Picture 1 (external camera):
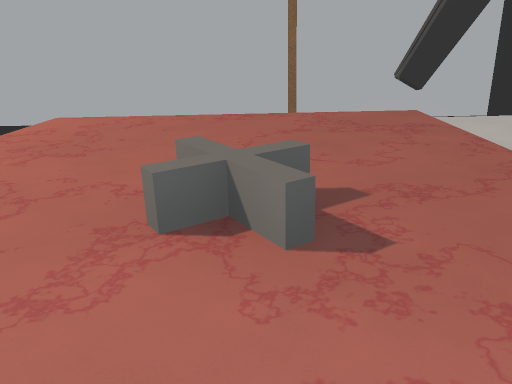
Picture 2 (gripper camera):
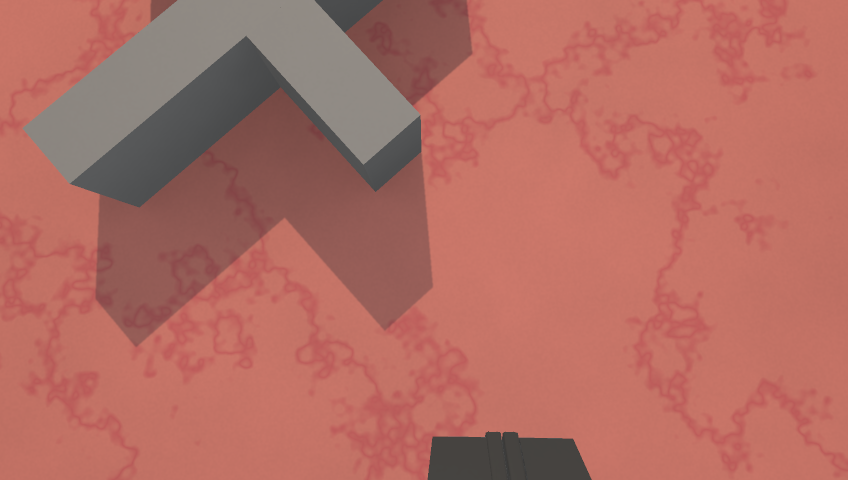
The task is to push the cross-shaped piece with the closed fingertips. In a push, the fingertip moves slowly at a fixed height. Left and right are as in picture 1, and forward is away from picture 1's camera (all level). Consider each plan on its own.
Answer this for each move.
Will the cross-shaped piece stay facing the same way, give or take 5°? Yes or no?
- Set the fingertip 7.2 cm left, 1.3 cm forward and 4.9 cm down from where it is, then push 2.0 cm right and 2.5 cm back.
No
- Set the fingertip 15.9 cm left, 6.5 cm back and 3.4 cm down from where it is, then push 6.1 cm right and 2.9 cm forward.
Yes
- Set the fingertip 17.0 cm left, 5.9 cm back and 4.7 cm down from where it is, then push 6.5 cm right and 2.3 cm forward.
No
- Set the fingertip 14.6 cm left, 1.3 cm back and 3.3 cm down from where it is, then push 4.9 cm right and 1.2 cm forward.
No
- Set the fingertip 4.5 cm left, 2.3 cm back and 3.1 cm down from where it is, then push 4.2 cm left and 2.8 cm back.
No
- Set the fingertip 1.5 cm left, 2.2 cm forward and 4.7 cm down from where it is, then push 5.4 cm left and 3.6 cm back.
Yes
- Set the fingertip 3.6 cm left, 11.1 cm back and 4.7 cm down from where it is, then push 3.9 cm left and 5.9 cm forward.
Yes
